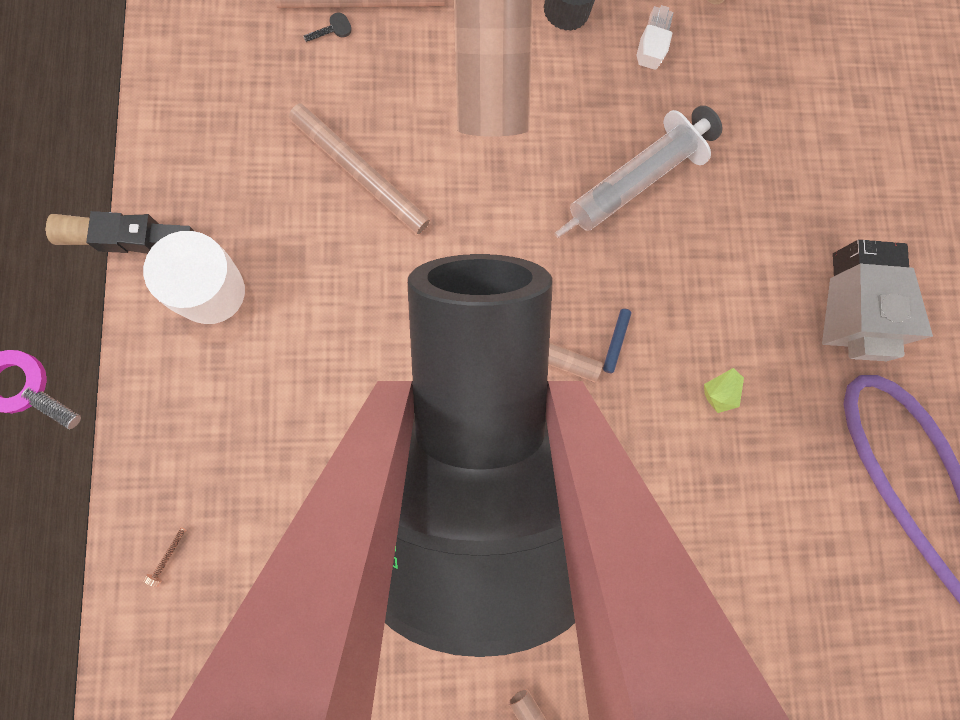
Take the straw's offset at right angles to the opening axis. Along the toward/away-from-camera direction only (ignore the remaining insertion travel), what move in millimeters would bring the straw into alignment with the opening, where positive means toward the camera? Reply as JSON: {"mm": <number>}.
{"mm": -1.4}
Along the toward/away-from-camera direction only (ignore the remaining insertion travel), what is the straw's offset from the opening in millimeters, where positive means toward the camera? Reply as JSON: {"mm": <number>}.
{"mm": 1.4}
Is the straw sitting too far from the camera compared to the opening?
No
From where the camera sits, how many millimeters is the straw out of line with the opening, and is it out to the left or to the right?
2.0 mm, to the right
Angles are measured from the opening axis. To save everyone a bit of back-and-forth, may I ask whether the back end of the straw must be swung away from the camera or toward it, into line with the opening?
Away
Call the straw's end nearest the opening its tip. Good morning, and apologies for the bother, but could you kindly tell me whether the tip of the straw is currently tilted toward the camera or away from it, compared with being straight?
Away
